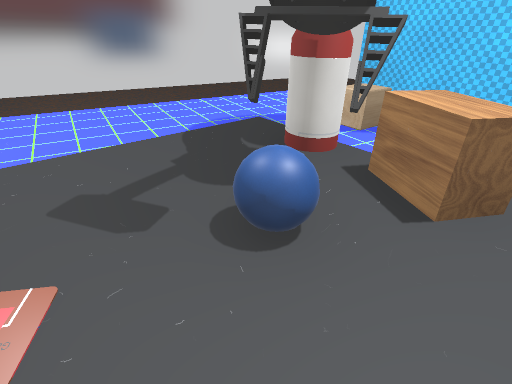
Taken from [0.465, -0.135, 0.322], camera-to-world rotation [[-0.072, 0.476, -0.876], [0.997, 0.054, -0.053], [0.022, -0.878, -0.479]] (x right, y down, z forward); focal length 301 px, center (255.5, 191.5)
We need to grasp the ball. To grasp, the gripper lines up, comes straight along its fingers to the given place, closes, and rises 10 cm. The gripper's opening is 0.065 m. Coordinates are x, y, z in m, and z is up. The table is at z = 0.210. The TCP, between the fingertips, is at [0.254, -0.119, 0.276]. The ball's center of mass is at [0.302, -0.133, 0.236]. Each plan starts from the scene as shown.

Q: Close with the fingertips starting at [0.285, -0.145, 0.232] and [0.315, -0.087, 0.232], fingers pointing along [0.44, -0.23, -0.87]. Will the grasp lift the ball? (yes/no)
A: no

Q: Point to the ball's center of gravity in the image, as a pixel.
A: [276, 188]

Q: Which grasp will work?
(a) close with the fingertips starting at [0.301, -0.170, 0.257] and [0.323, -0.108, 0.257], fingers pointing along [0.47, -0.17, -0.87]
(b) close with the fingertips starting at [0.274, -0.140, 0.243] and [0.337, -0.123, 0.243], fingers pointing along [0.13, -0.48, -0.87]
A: (b)

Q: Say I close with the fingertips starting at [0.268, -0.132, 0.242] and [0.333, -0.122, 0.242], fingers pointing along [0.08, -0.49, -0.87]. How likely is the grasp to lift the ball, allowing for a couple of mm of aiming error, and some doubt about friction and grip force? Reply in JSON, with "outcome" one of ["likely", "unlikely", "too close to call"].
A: {"outcome": "likely"}

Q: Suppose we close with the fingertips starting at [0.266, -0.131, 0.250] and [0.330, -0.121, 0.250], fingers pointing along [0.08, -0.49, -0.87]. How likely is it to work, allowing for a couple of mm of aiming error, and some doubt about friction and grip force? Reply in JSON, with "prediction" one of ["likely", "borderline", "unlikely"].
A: {"prediction": "borderline"}
